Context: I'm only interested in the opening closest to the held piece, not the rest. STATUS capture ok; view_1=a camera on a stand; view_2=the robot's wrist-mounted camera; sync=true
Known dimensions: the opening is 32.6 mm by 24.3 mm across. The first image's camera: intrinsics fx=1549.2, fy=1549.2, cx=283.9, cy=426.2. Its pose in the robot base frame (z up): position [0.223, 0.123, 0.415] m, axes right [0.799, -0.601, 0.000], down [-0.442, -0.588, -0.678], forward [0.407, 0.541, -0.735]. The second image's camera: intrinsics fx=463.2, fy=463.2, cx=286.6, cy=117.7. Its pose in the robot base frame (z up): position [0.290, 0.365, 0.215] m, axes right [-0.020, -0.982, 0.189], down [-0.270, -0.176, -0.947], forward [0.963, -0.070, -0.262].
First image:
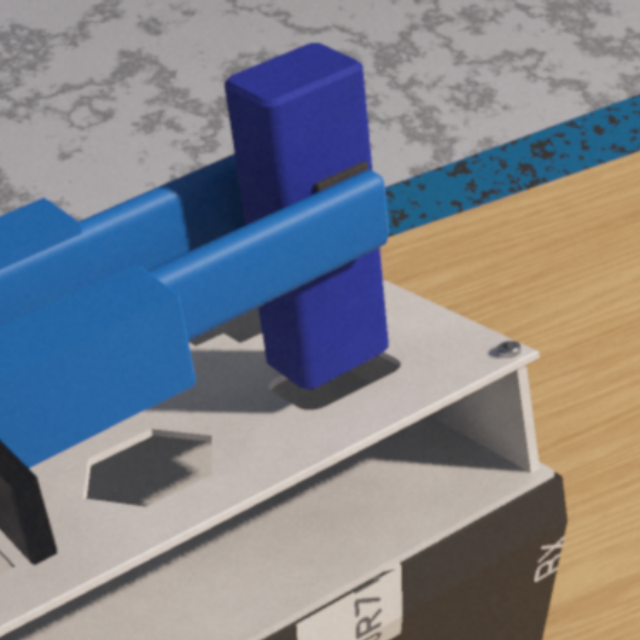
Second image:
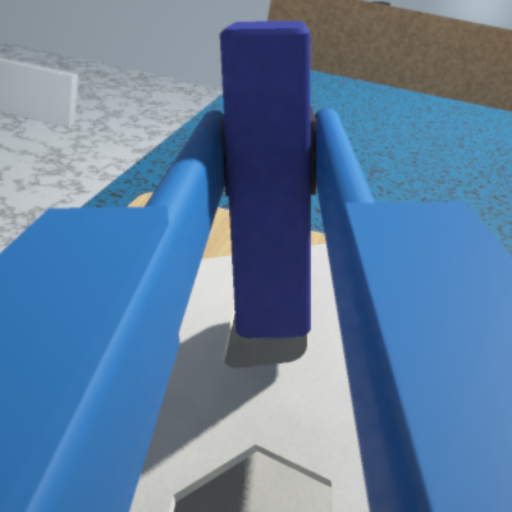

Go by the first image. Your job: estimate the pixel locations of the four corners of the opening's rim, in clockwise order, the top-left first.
(261, 384), (358, 338), (409, 365), (309, 414)
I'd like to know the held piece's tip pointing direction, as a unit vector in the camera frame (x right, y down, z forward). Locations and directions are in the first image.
[0.12, 0.79, 0.61]
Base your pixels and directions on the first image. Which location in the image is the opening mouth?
(334, 375)
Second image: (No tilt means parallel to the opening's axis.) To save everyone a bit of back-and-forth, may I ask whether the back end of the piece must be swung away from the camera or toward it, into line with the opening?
Away
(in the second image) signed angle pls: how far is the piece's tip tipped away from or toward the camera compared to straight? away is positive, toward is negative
+2°
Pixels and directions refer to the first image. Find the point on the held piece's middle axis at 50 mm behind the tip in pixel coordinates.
(307, 190)
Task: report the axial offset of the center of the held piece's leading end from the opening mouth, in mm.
8.4 mm
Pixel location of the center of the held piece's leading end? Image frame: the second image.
(274, 305)
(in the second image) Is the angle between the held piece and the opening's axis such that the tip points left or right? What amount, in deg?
Left, 8 degrees
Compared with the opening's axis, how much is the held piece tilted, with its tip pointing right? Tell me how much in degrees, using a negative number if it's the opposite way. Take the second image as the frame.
-8
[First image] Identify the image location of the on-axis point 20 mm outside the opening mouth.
(321, 309)
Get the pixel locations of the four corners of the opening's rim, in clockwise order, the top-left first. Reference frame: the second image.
(236, 295), (306, 287), (307, 360), (220, 370)
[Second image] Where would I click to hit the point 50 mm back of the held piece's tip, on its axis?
(269, 145)
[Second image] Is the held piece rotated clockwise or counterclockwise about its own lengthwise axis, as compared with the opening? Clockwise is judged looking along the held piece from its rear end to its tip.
Counterclockwise
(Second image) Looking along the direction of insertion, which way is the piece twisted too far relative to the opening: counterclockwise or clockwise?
counterclockwise
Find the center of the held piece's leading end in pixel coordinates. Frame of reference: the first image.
(328, 356)
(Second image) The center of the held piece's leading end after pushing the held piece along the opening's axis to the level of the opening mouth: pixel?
(278, 329)
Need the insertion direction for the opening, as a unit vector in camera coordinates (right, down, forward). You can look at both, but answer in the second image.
[0.16, 0.95, 0.25]
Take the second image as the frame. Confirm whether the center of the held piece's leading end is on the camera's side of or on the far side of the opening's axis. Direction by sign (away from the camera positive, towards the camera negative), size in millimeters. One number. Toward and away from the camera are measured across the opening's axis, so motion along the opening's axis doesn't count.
-3.5
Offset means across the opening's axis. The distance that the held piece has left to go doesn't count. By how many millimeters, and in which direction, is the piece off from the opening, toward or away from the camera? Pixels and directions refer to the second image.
3.5 mm toward the camera
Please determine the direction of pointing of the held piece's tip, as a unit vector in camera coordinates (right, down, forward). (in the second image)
[0.02, 0.96, 0.26]
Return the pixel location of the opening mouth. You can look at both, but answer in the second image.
(267, 324)
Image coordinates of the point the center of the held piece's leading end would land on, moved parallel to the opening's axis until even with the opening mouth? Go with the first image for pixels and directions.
(333, 383)
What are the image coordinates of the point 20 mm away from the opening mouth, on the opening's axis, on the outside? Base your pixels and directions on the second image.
(256, 267)
